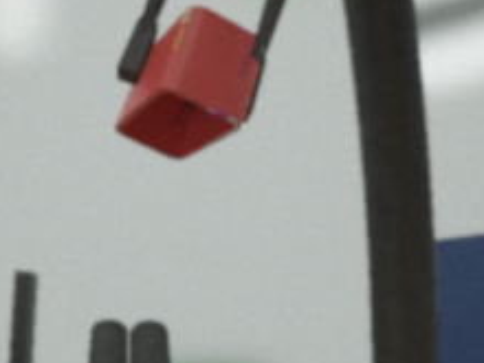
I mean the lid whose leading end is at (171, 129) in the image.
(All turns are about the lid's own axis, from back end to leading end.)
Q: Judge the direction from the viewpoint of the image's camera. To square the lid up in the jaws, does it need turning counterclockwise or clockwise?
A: counterclockwise
